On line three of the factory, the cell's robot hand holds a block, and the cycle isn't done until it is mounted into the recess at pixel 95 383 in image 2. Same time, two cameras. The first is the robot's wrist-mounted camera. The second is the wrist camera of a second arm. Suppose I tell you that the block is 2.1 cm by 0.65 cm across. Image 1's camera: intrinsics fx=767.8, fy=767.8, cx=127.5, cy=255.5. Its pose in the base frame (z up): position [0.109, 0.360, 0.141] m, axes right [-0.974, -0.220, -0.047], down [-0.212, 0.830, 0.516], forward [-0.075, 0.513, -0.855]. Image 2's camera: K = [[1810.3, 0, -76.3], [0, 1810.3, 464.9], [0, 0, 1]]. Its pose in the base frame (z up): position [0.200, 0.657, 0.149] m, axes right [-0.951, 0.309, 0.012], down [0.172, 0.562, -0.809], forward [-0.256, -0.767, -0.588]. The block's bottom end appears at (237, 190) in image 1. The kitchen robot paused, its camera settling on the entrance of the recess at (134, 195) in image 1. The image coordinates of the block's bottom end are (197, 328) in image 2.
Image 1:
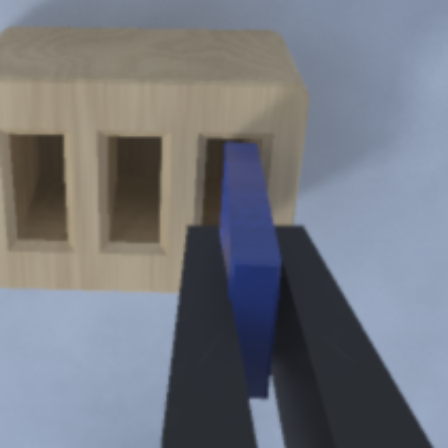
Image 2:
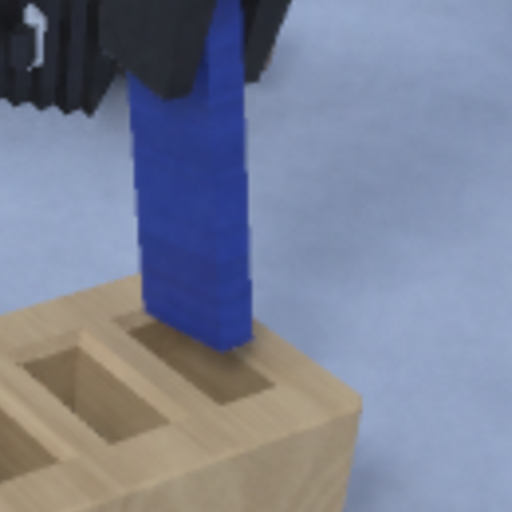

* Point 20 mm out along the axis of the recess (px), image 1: (130, 241)
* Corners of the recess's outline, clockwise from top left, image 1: (106, 139), (162, 140), (159, 247), (107, 246)
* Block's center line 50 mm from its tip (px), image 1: (246, 284)
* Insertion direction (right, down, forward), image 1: [0.05, -0.52, 0.86]
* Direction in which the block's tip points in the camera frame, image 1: [0.11, -0.37, 0.92]
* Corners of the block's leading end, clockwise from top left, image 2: (148, 314), (173, 305), (248, 342), (221, 353)
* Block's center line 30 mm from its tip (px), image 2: (188, 157)
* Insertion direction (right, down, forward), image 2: [-0.01, 0.81, 0.59]
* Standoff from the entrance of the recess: 0.0019 m
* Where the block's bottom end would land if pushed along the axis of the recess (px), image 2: (196, 338)
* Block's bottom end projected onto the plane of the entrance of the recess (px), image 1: (237, 186)
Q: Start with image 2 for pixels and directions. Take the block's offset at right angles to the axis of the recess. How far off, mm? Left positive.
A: -15.5 mm
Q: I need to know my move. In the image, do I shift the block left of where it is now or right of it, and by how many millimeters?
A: Left of it, 15.5 mm
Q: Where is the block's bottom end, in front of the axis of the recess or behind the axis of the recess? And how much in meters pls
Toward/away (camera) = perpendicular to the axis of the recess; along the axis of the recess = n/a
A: Behind, 0.0164 m
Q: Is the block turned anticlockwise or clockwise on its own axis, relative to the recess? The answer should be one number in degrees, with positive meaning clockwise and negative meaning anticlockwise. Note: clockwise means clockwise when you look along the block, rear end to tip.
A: 0
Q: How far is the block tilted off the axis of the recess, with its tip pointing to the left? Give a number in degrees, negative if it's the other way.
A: -9
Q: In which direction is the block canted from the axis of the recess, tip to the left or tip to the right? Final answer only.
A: Right
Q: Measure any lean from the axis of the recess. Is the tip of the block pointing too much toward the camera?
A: Yes
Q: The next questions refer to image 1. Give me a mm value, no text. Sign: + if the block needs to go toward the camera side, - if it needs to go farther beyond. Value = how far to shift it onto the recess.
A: -1.2
